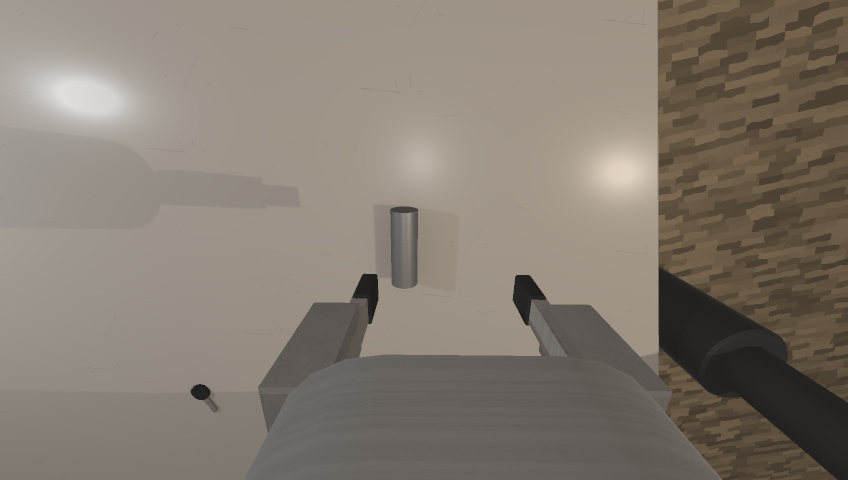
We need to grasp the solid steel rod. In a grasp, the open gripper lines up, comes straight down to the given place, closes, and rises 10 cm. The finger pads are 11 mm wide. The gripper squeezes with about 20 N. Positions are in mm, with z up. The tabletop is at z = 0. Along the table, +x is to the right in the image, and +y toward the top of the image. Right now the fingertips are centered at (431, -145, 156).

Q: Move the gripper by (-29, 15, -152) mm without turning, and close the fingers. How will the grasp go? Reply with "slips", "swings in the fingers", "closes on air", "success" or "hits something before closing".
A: closes on air

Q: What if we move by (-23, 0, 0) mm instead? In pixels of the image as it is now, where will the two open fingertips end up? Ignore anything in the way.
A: (330, 286) and (465, 287)

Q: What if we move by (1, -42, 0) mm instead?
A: (383, 358) and (507, 359)
